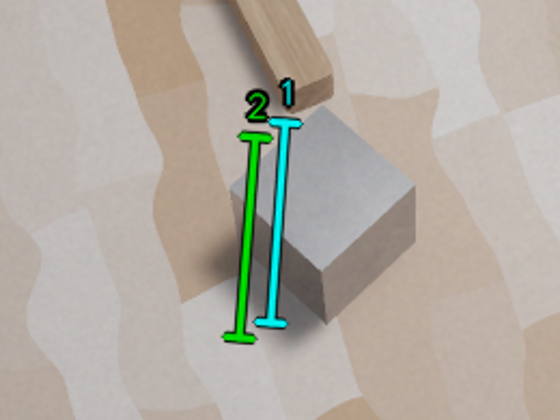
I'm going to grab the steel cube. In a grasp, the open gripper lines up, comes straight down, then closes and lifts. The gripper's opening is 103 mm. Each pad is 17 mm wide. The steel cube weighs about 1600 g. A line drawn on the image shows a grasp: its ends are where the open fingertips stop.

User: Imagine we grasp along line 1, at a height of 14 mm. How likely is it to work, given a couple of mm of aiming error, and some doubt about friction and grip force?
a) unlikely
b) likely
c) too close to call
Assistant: a
